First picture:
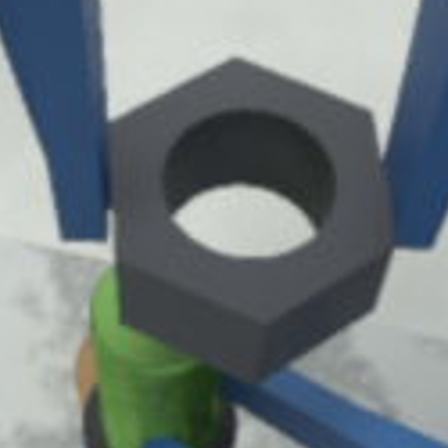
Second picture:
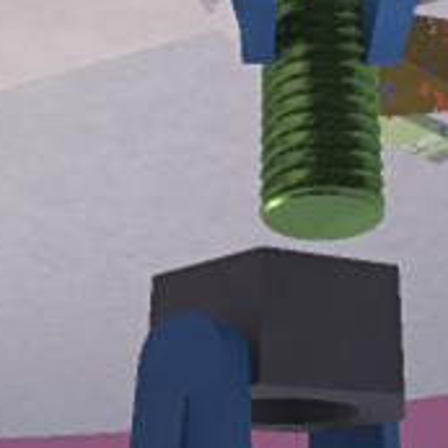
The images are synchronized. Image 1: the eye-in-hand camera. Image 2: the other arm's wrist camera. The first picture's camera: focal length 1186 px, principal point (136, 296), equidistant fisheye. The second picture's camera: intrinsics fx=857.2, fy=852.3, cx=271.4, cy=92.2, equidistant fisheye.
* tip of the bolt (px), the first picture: (158, 308)
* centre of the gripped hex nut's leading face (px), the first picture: (241, 253)
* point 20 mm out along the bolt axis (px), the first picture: (157, 212)
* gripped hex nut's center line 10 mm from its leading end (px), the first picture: (247, 201)
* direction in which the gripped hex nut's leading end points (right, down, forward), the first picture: [0.02, 0.47, 0.88]
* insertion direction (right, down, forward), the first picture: [0.02, 0.47, 0.88]
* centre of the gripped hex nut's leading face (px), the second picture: (282, 292)
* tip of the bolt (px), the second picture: (322, 219)
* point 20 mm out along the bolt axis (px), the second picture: (325, 377)
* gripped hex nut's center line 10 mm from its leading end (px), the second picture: (282, 379)
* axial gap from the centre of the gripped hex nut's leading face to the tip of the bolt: 12 mm
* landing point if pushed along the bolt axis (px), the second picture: (283, 195)
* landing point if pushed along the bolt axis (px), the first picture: (235, 307)
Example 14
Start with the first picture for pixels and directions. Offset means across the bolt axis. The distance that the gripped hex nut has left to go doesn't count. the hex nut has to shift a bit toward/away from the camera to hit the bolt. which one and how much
toward, 1 mm
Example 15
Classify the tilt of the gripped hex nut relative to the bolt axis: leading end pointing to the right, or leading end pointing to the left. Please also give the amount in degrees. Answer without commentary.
0°
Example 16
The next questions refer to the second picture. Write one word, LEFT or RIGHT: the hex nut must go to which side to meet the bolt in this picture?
RIGHT
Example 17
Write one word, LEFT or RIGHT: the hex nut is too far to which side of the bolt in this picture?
LEFT
